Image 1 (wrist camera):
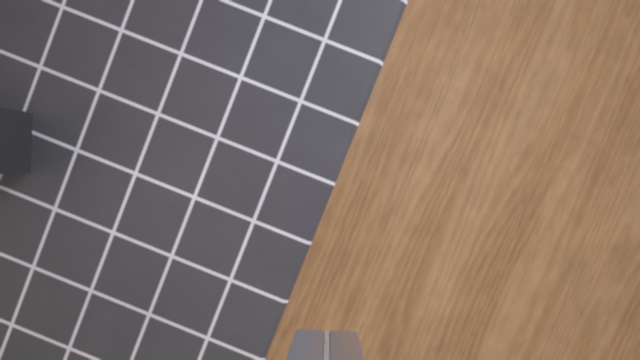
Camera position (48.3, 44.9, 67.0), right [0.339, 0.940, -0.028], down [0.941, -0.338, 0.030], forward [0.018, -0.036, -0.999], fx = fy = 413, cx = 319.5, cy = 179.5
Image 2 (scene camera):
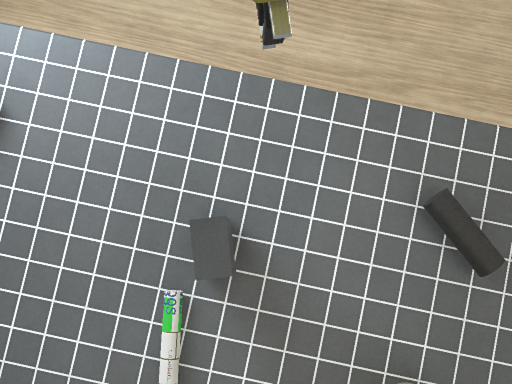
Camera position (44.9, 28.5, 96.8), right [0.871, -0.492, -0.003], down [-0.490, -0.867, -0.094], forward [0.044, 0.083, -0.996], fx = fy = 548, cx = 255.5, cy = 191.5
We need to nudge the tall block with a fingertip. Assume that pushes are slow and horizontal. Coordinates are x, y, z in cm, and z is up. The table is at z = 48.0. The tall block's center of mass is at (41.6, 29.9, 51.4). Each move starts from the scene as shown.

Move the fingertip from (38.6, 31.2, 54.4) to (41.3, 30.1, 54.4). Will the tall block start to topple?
Yes.

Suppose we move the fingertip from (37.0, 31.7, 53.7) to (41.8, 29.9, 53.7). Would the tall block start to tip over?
Yes.
